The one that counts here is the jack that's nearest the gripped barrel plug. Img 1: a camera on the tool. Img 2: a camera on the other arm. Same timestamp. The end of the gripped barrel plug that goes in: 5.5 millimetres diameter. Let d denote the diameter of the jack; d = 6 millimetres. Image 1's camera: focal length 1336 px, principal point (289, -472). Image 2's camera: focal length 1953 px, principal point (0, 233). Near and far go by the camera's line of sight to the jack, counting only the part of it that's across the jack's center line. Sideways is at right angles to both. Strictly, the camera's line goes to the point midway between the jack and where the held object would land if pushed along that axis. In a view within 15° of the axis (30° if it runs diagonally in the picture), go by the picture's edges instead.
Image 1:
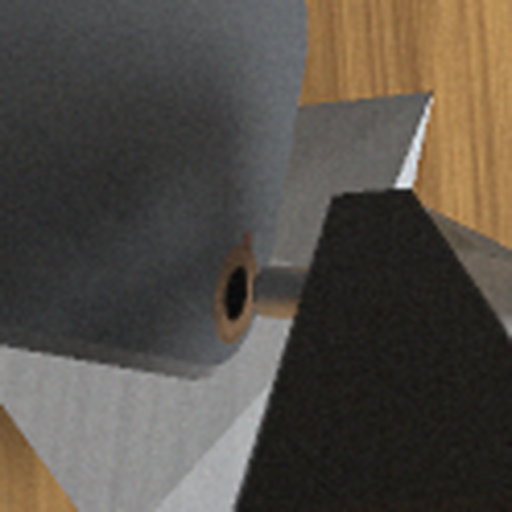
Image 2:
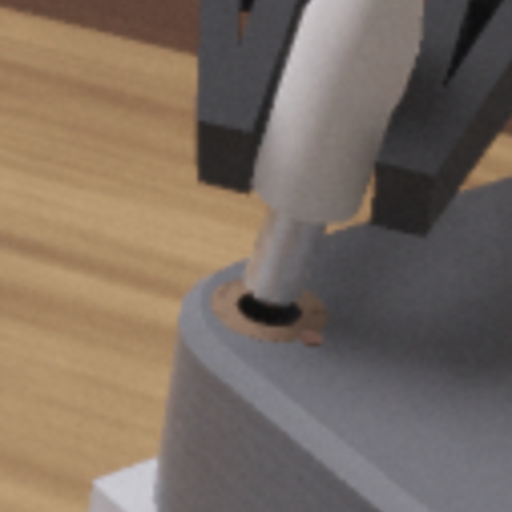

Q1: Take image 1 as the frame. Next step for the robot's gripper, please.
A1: Swing the gripped barrel plug's tail end 7° down in the image and 4° away from the camera, pivoting on its tip. Move the gripped barrel plug 0.07 cm down in the image and 0.10 cm towards the camera. Then slide it straight in.
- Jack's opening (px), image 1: (236, 293)
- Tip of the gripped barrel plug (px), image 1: (259, 291)
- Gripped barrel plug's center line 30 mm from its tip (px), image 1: (492, 301)
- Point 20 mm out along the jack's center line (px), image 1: (389, 324)
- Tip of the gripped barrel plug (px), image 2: (270, 292)
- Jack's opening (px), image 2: (269, 308)
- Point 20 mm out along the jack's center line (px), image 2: (302, 115)
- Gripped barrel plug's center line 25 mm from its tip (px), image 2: (353, 53)
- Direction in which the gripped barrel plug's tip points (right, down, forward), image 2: [-0.20, 0.81, 0.55]
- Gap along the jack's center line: 0.25 cm
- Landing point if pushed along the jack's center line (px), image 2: (266, 315)
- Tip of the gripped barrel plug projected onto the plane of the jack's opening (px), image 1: (241, 287)
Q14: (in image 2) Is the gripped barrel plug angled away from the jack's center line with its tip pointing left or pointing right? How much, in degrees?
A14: Left, 8°
